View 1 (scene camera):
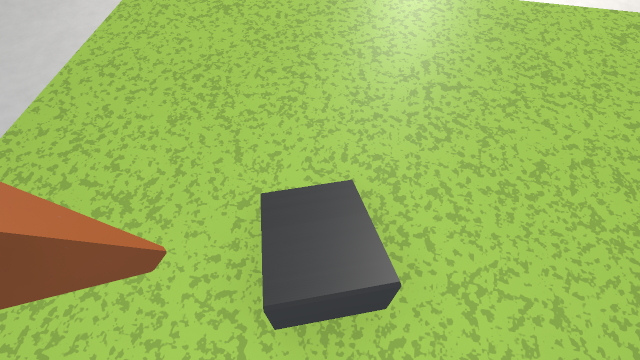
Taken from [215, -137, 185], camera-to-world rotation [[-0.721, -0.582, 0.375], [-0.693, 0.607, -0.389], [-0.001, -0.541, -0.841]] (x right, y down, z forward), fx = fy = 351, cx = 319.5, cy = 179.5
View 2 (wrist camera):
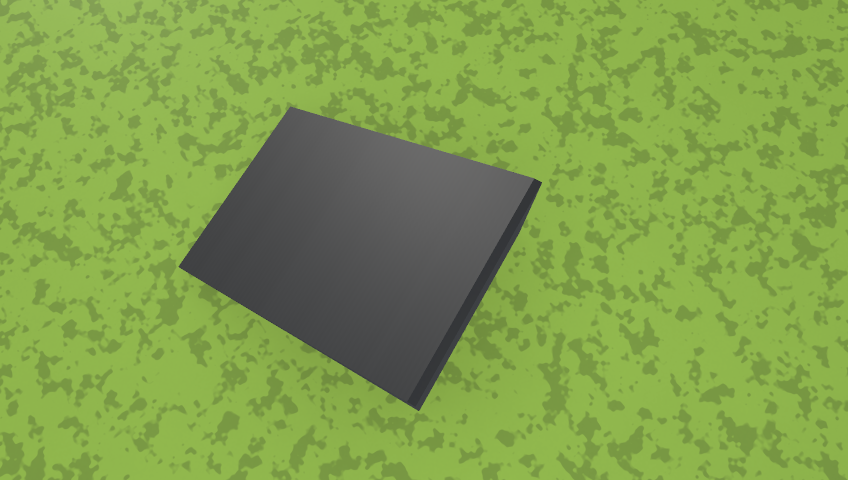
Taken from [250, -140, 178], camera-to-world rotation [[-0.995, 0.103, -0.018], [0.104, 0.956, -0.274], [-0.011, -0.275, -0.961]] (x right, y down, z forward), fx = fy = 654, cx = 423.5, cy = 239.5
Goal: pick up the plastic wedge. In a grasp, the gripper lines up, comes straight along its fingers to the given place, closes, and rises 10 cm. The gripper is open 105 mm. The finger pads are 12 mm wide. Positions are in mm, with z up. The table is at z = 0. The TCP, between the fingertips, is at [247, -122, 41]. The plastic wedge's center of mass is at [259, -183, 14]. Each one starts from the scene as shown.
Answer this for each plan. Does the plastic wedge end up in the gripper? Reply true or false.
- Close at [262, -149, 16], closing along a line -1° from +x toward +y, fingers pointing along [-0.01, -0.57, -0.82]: false
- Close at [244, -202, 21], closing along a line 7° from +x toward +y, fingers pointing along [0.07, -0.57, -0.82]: false
